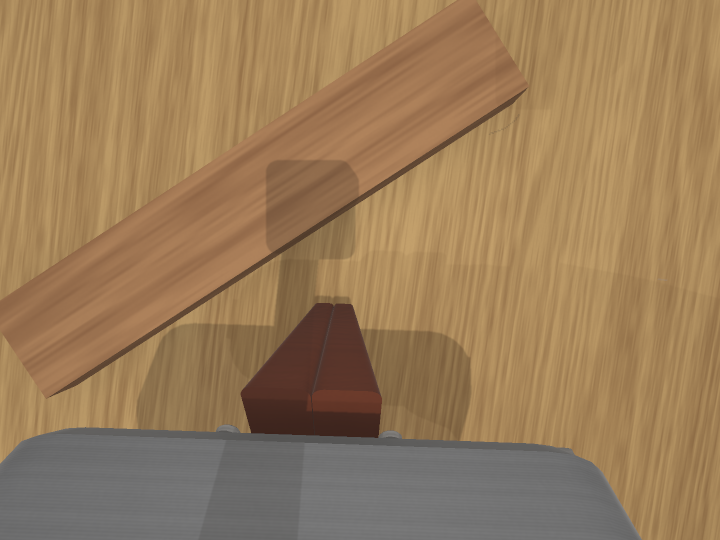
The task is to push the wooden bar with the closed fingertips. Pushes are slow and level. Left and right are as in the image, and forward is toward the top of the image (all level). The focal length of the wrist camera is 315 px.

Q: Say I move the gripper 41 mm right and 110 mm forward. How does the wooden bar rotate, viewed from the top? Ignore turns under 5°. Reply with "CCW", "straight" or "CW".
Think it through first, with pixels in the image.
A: The push goes from [334, 320] to [444, 26].
In the image, it goes mostly up.
The center of mass is at [258, 202].
The push's line passes right of the center of mass.
Pushing up, right of the center of mass, turns it counterclockwise.
Answer: CCW

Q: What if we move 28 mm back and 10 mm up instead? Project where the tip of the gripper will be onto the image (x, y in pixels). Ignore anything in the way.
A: [332, 403]

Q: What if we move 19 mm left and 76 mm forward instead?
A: [282, 119]

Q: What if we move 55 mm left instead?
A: [192, 320]
